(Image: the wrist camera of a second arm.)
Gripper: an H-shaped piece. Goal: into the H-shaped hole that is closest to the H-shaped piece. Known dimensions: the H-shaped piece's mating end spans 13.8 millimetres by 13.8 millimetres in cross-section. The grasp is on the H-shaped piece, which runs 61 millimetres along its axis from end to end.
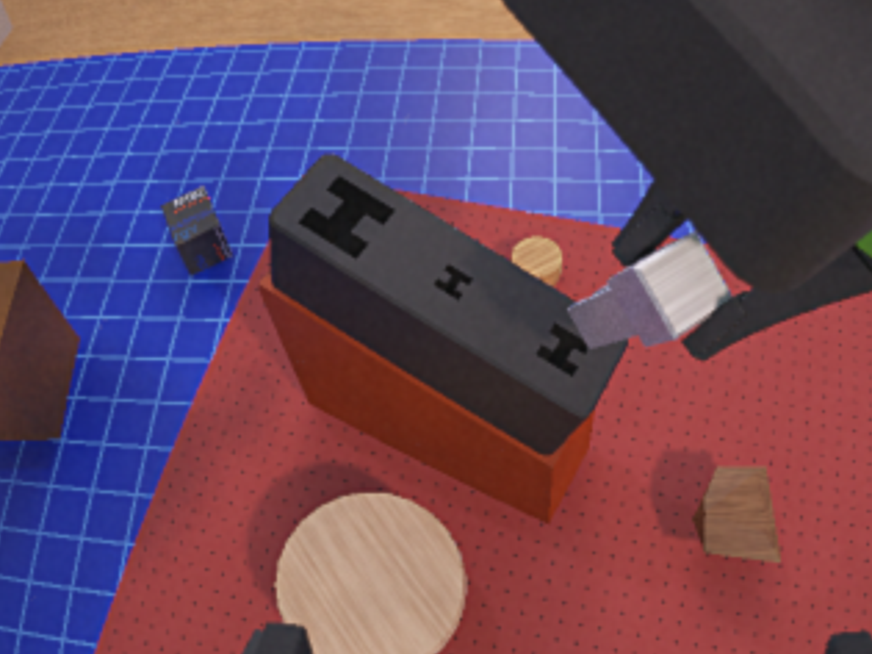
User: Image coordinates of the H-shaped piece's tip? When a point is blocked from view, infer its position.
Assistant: (595, 318)

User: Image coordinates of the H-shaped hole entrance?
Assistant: (563, 349)

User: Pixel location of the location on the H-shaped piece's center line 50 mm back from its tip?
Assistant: (666, 291)

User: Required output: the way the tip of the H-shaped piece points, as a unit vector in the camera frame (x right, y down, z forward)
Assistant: [-0.33, 0.14, 0.93]

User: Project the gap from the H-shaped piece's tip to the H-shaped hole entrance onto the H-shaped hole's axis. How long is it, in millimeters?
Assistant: 24.5 mm

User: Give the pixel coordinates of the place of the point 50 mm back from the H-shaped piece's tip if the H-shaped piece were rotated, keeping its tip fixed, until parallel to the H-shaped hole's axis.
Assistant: (658, 232)

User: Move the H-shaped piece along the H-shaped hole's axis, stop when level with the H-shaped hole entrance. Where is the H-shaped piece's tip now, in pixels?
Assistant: (572, 350)

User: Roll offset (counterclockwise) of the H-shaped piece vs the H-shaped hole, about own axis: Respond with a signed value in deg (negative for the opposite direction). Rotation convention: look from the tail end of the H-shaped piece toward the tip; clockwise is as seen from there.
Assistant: -25

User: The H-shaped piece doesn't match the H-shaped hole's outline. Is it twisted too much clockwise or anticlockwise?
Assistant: clockwise

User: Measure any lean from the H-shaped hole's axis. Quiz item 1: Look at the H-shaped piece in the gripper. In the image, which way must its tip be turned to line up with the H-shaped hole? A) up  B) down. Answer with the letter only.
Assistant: B

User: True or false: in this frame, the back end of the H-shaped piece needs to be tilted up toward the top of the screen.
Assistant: True

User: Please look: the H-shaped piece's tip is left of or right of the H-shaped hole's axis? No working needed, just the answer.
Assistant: right

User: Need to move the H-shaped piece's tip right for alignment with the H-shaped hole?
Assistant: no
